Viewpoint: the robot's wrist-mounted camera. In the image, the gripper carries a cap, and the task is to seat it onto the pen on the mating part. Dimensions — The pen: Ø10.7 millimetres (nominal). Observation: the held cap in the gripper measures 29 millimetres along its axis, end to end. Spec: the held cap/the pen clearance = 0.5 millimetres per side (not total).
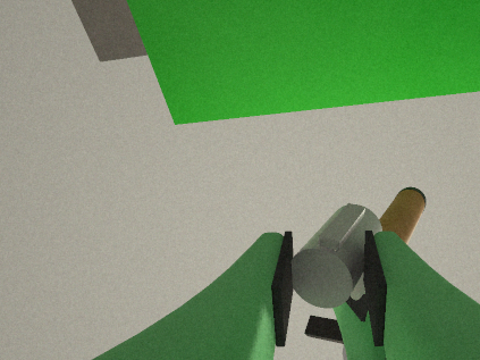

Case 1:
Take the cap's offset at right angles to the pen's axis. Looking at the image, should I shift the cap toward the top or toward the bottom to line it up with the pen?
Shift it toward the bottom of the image.
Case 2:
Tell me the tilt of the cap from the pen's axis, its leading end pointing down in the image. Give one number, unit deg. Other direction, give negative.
-4
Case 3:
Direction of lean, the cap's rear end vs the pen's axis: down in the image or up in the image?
Down
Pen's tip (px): (355, 295)
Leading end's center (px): (355, 229)
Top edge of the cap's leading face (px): (356, 204)
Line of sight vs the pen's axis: 33 deg
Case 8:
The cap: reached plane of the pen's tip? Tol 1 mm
Yes
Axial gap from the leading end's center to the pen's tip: 0.6 mm
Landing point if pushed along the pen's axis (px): (356, 229)
